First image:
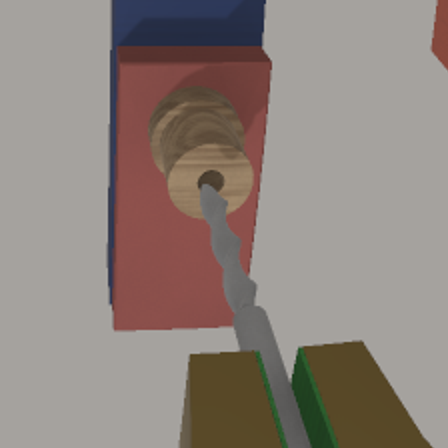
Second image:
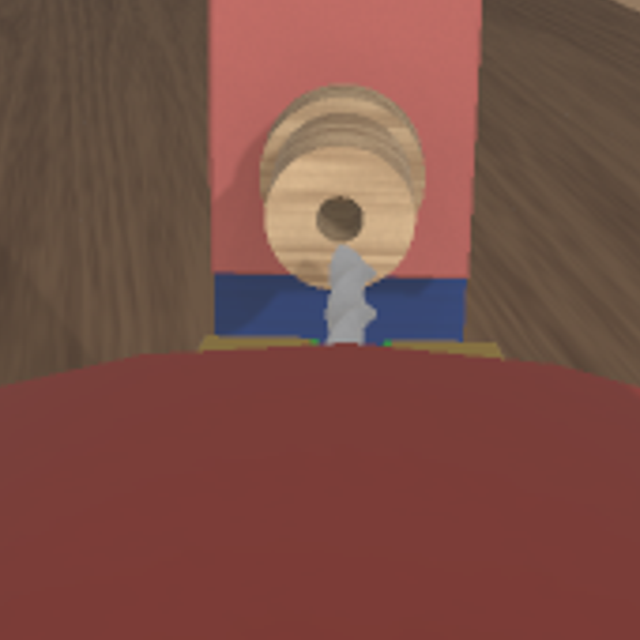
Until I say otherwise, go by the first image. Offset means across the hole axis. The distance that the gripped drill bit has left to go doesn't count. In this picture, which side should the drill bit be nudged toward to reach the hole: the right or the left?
It should be nudged toward the right.

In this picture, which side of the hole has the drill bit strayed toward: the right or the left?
It has strayed toward the left.

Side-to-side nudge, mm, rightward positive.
0.8 mm

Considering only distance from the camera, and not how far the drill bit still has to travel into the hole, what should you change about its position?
Move it farther from the camera
